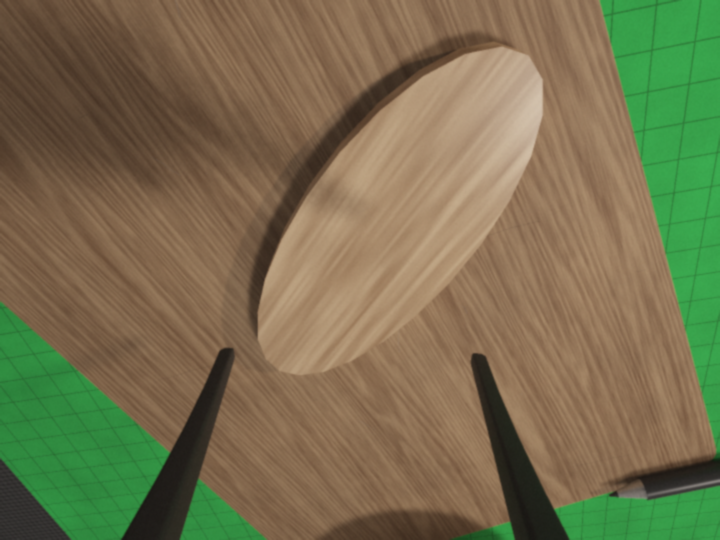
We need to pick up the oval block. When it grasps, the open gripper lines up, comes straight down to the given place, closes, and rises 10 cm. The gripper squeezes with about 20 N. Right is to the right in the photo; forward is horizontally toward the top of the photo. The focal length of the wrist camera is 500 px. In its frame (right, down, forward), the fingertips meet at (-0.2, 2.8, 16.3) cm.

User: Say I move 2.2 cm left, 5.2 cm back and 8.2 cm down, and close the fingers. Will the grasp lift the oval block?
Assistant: No

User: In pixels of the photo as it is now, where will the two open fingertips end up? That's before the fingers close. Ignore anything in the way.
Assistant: (239, 325) and (387, 329)

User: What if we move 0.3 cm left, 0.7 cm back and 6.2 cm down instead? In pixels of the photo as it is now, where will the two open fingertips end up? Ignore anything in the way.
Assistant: (259, 270) and (435, 274)

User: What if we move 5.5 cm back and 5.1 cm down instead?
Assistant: (273, 370) and (437, 374)
